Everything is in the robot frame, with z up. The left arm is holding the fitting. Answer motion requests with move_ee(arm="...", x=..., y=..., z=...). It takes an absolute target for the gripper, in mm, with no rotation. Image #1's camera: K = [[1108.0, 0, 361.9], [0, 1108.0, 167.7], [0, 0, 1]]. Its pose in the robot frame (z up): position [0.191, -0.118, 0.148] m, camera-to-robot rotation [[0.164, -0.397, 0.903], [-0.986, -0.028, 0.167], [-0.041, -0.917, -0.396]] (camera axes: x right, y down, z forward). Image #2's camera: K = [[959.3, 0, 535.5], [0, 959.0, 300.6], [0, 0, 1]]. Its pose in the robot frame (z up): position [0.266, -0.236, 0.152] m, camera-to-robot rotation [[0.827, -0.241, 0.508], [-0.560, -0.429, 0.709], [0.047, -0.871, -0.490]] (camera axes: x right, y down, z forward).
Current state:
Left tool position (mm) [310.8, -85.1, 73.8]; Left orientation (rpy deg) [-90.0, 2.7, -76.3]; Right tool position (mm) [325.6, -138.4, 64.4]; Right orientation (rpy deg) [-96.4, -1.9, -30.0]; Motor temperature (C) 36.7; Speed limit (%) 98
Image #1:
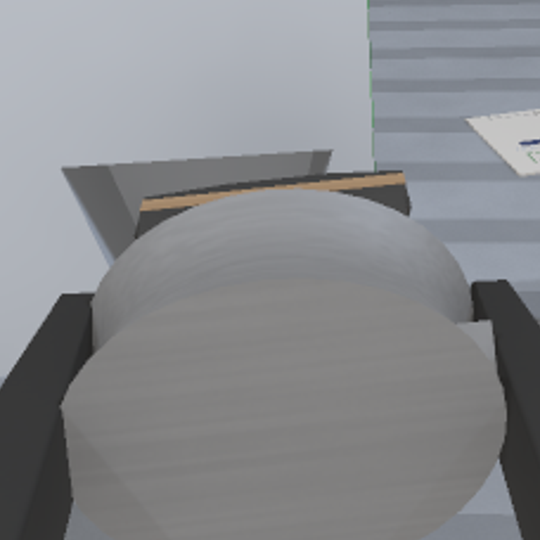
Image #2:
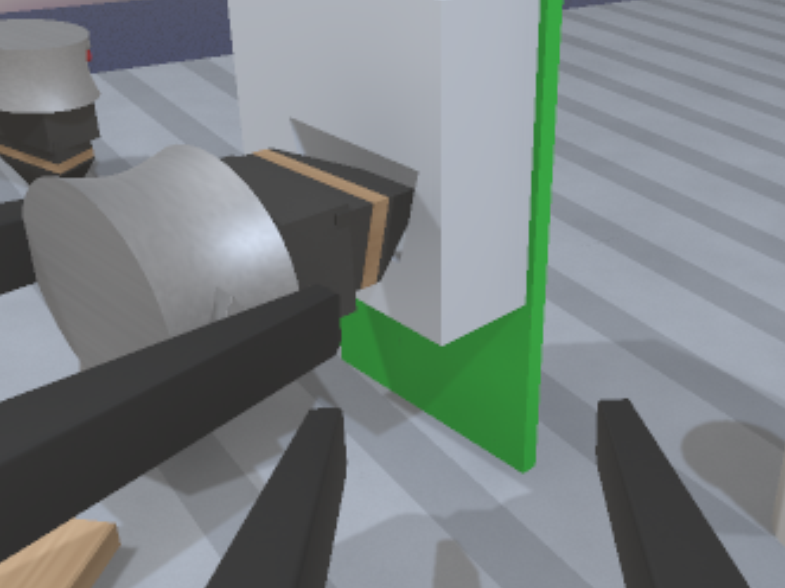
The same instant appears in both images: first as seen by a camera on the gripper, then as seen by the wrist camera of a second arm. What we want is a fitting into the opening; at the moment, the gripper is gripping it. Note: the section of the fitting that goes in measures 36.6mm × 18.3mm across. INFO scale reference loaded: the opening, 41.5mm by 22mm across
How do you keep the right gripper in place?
move_ee(arm="right", x=325.6, y=-138.4, z=64.4)
